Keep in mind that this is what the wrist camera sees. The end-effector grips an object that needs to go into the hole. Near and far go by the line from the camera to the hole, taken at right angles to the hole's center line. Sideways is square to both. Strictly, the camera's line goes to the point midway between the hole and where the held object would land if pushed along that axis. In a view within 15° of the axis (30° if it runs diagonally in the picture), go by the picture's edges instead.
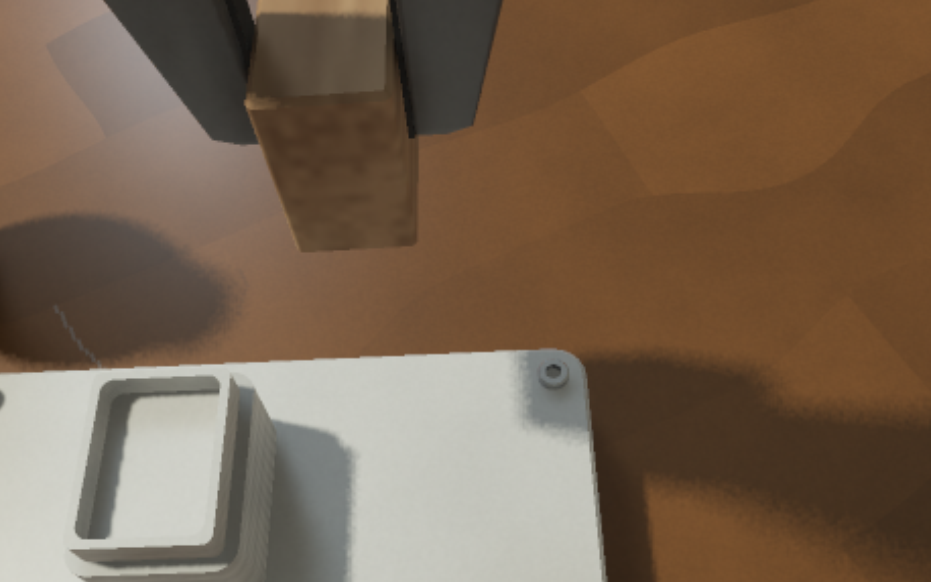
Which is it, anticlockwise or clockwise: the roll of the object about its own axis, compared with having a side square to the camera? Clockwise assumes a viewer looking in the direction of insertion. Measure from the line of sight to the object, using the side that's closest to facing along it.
Clockwise
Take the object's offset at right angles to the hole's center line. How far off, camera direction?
14.1 mm too far from the camera.
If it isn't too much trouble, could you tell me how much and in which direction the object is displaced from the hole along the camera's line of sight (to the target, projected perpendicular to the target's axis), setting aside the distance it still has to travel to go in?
14.1 mm away from the camera
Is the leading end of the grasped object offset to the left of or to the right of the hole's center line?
Right
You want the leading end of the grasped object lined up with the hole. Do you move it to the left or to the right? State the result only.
Left
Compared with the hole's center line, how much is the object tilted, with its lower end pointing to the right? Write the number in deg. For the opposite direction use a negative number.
1
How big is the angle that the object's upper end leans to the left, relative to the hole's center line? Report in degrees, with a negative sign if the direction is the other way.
1
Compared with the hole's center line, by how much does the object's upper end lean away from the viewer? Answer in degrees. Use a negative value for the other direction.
1
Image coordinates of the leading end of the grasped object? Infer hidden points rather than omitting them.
[360, 186]
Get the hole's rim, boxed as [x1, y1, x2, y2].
[72, 374, 221, 540]
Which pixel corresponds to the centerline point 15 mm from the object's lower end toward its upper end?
[340, 102]
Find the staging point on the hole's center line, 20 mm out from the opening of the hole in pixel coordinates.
[91, 383]
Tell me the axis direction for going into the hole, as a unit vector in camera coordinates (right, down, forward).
[0.06, 0.47, 0.88]
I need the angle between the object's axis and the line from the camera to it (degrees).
42
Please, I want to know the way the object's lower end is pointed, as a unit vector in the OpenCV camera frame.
[0.07, 0.48, 0.87]
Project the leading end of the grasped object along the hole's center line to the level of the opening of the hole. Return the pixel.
[377, 262]
